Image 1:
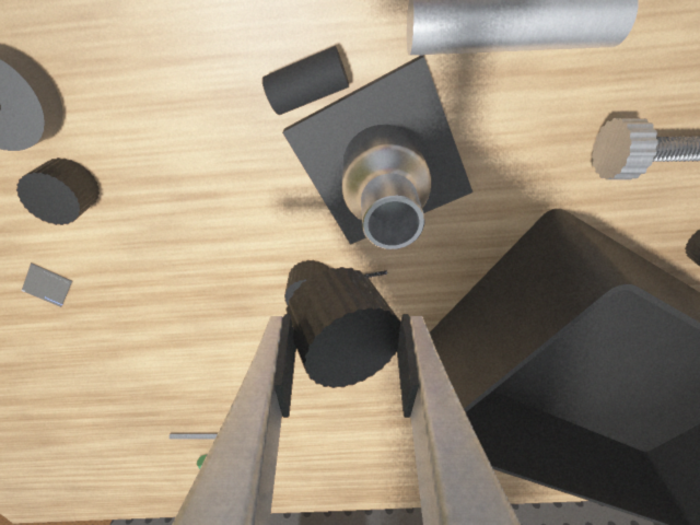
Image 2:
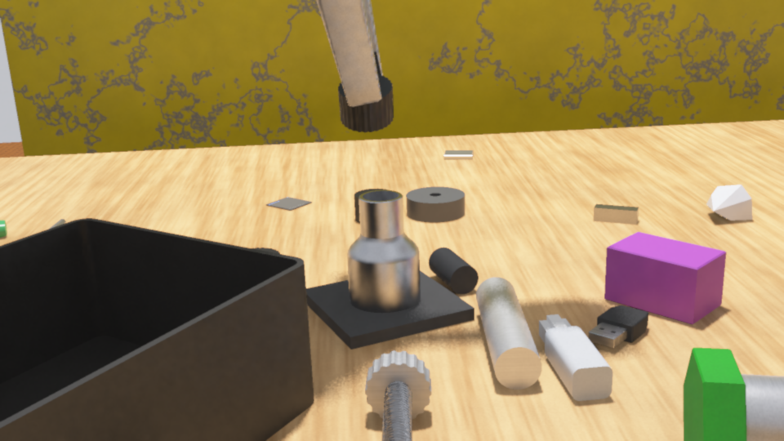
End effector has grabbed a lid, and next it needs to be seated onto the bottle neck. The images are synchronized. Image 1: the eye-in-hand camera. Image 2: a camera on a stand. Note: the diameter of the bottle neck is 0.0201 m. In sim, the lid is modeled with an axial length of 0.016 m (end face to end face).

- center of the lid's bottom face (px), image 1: [331, 306]
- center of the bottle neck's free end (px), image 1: [393, 224]
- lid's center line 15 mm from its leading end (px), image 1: [353, 345]
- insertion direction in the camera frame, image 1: [0.00, -0.57, 0.82]
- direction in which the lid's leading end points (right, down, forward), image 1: [-0.38, -0.52, 0.77]
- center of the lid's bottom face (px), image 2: [367, 117]
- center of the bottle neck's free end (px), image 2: [380, 195]
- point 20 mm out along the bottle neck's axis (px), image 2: [379, 152]
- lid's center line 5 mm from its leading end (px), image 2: [366, 108]
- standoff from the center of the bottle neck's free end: 32.5 mm
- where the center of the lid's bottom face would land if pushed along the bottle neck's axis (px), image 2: [370, 184]
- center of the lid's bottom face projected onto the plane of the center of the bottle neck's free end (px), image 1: [334, 239]
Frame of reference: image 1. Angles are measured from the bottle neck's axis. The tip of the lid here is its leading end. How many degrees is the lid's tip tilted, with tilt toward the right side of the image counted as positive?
-22°
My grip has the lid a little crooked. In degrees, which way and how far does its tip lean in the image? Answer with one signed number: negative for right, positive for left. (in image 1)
22°
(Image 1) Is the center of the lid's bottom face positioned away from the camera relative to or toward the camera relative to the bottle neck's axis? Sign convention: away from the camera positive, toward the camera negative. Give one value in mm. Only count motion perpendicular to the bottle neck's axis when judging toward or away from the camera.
4.2
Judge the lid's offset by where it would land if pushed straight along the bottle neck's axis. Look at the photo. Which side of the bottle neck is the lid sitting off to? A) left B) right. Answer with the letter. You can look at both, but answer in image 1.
A
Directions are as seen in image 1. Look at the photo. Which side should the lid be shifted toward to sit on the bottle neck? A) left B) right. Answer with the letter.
B
